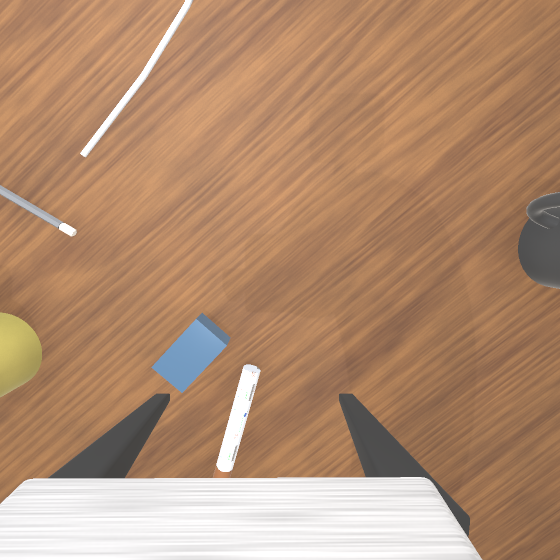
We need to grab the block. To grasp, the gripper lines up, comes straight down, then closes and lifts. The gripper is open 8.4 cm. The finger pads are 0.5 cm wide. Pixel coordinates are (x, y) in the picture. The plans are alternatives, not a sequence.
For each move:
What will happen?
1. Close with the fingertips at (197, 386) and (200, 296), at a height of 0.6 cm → It's held firmly, and lifts cleanly.
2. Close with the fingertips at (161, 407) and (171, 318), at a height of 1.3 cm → It slips out as the fingers close.
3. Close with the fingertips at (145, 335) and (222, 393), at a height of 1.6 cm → It's held firmly, and lifts cleanly.
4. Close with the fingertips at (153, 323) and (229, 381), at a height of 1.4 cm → It's held firmly, and lifts cleanly.
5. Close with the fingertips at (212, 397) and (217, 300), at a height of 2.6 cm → The fingers miss it, and close on air.
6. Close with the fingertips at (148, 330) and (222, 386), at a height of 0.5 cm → It's held firmly, and lifts cleanly.
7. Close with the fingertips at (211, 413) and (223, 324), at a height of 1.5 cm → It slips out as the fingers close.
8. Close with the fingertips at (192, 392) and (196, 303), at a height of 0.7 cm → It's held firmly, and lifts cleanly.
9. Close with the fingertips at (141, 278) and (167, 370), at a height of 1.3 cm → A finger hits the block on the way in.
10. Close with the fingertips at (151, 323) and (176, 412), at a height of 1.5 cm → It slips out as the fingers close.
